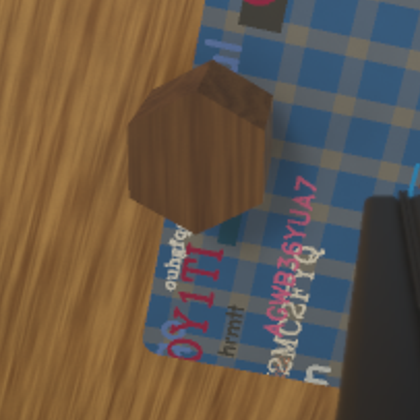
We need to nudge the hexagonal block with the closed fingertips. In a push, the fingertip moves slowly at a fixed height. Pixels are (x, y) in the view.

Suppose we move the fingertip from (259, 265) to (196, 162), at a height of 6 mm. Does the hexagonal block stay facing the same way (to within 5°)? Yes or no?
No
